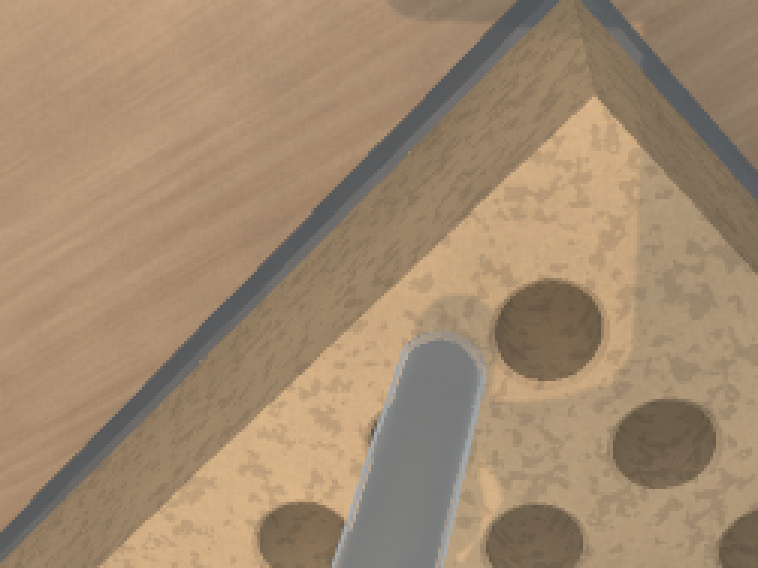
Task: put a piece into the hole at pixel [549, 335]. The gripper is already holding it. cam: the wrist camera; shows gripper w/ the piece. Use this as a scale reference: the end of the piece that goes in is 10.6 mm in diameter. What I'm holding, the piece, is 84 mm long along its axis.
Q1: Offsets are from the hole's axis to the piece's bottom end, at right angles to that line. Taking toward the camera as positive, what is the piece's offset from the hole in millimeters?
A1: 6.7 mm
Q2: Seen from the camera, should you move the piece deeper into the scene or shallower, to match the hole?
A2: Deeper
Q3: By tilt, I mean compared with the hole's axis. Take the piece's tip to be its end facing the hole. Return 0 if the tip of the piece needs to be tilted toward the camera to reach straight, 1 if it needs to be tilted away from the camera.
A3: 1
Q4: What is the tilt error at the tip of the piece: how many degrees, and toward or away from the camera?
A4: 3° toward the camera
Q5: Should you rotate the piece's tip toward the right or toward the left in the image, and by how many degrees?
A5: Toward the left, 8°
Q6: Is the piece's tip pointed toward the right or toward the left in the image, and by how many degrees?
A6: Toward the right, 8°
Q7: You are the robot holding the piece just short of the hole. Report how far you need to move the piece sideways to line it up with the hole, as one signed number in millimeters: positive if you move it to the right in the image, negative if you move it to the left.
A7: +13.2 mm
